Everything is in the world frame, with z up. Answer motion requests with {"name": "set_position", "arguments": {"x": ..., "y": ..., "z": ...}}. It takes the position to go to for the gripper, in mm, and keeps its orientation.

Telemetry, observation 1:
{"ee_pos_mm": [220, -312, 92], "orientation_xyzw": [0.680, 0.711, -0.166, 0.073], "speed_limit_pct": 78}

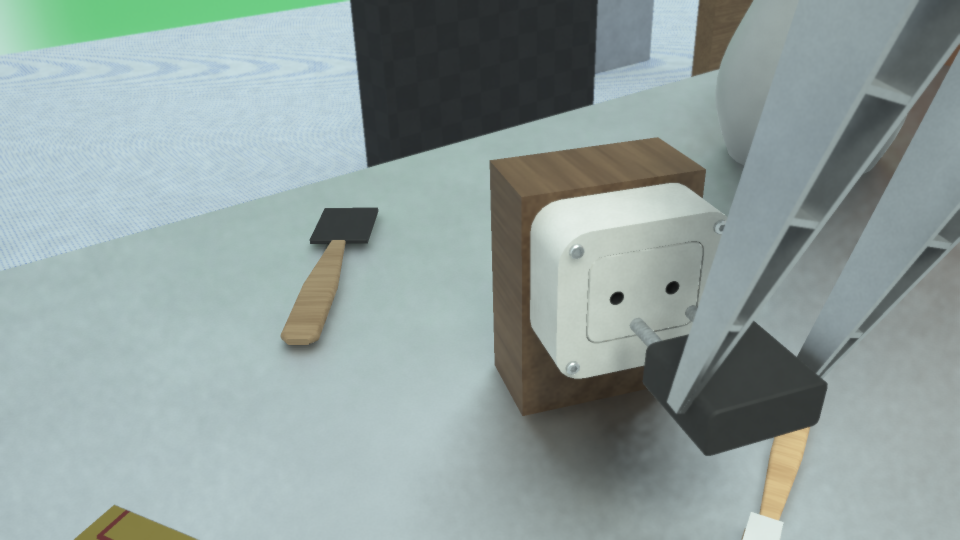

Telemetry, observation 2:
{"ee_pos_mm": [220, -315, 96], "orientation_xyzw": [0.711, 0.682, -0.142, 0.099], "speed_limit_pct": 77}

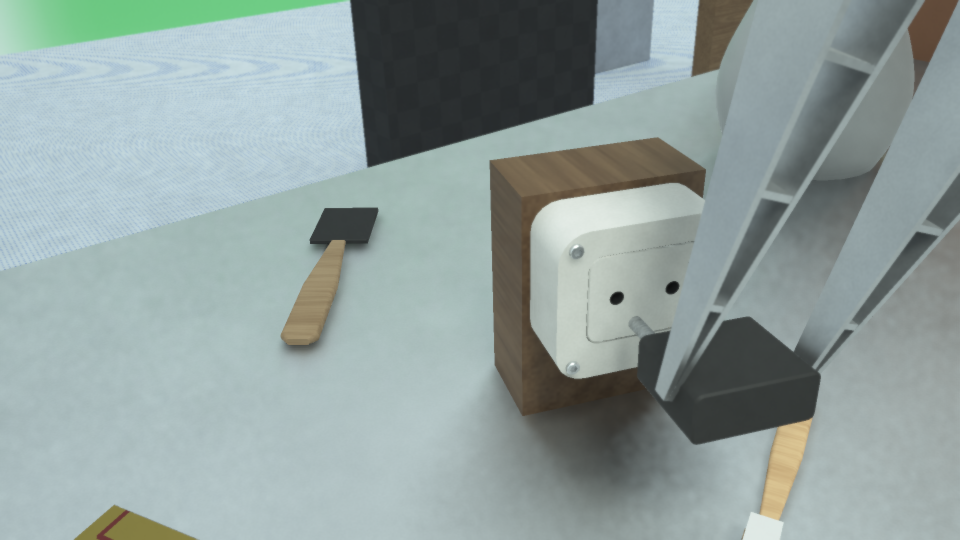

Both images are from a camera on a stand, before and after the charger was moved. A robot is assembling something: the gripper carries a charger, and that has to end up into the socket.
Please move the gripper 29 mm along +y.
{"name": "set_position", "arguments": {"x": 220, "y": -286, "z": 96}}
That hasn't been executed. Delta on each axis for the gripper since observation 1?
[0, -3, 4]
